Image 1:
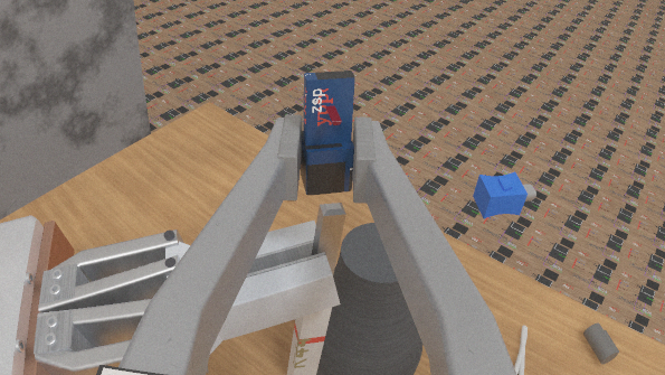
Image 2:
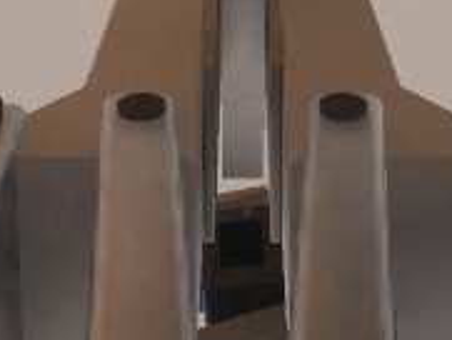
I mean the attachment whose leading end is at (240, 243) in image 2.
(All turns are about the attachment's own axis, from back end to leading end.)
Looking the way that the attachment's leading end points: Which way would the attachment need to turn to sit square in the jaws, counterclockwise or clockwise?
clockwise
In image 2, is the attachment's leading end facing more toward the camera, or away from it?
toward
